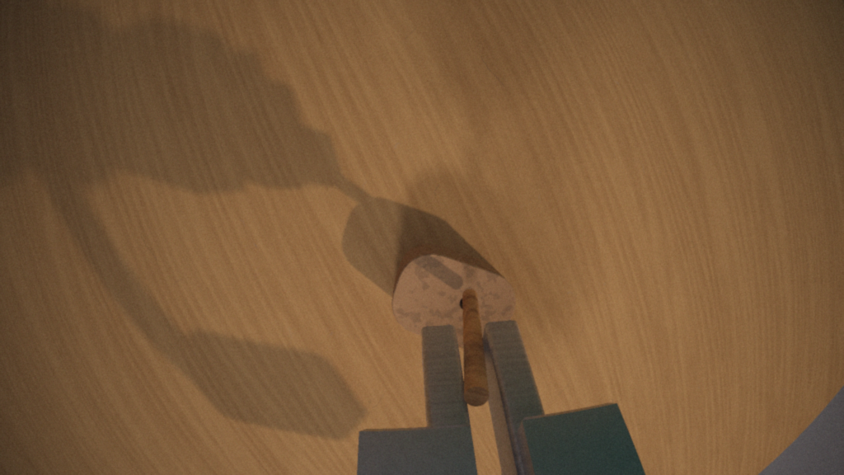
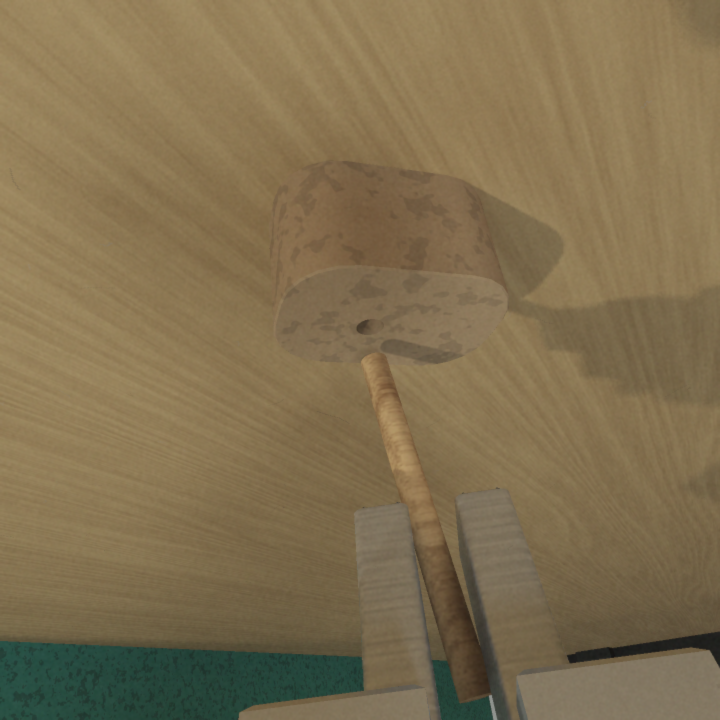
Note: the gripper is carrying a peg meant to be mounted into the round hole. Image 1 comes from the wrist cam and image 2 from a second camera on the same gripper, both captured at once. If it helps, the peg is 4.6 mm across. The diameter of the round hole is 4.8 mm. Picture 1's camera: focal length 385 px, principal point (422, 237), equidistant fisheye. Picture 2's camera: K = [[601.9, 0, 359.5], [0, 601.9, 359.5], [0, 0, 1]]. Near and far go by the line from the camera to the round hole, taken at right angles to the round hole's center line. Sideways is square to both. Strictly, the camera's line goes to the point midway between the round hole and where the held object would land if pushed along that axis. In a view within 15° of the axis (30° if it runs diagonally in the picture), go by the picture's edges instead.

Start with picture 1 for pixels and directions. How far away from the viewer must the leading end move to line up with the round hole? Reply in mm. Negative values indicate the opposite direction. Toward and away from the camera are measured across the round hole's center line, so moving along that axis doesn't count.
3
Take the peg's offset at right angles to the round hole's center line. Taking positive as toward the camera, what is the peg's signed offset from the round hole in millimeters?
+3 mm
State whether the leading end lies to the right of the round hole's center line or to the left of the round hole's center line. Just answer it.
Right
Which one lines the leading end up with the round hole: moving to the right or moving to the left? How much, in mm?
Left, 2 mm
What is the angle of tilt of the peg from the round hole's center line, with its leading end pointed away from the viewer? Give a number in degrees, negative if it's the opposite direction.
-1
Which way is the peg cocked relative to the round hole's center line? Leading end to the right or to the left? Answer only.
Right
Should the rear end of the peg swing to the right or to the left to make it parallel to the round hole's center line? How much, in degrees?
Right, 9 deg
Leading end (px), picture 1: (469, 295)
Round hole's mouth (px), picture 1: (466, 303)
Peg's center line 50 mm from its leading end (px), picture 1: (476, 388)
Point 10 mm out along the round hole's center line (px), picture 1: (471, 313)
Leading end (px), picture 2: (373, 360)
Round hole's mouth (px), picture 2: (370, 327)
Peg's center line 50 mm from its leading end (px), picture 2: (470, 675)
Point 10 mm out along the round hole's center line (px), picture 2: (377, 377)
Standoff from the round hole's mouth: 4 mm
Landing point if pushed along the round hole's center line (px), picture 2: (370, 339)
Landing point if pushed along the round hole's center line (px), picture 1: (467, 291)
